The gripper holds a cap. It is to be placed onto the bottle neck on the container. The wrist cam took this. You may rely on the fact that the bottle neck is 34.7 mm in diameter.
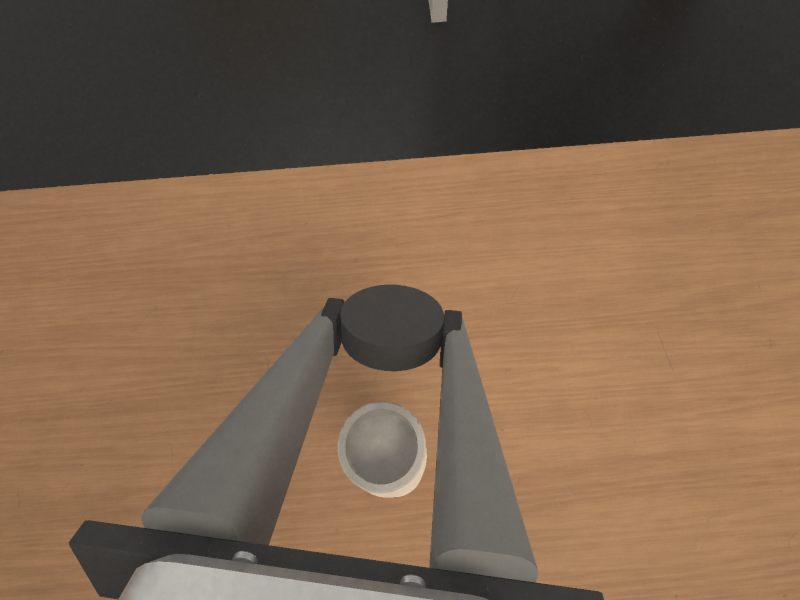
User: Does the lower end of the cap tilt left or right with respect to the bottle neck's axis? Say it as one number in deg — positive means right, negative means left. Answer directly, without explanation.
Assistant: -3.7
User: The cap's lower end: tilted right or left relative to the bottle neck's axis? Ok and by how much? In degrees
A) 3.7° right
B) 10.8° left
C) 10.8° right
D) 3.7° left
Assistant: D
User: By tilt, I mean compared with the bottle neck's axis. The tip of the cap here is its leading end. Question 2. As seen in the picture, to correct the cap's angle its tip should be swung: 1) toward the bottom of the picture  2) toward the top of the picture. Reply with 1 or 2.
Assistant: 2
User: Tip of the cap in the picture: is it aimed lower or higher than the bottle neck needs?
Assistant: lower
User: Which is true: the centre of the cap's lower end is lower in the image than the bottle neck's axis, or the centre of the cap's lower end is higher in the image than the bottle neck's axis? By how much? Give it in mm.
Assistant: Higher, 41.1 mm
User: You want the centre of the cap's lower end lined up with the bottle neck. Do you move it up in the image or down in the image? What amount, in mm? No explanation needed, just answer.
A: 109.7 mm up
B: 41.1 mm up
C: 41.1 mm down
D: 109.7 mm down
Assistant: C
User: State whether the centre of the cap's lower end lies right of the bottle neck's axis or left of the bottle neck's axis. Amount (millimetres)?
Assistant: Right, 4.1 mm
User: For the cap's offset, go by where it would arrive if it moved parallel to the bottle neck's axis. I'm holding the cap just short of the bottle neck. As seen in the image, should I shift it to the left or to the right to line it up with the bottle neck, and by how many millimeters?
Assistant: To the left, 4.1 mm
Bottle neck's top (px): (381, 445)
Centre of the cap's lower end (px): (391, 336)
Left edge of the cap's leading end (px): (341, 334)
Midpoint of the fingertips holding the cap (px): (393, 321)
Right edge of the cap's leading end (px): (441, 339)
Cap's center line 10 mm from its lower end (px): (392, 317)
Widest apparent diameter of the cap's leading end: 99 px
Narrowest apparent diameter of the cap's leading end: 64 px
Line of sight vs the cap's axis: 50.2°
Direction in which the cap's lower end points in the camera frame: [-0.04, 0.81, 0.58]
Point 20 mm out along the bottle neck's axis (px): (377, 439)
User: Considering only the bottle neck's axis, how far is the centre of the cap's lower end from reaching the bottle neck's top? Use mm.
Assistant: Unclear from nearly end-on: roughly 3 to 24 mm. A look from the side would settle it.
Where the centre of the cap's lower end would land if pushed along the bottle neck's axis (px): (392, 344)
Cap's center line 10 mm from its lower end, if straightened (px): (390, 328)
